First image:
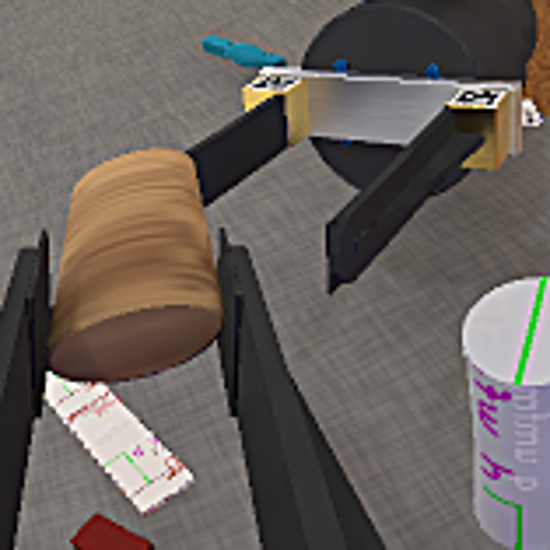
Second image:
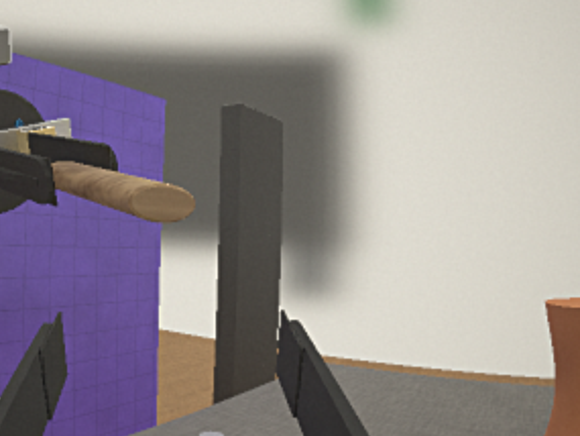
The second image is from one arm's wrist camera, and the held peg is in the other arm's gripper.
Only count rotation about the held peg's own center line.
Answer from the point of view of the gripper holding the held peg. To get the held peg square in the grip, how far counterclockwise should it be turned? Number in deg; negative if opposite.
-18
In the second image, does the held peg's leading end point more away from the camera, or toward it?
toward
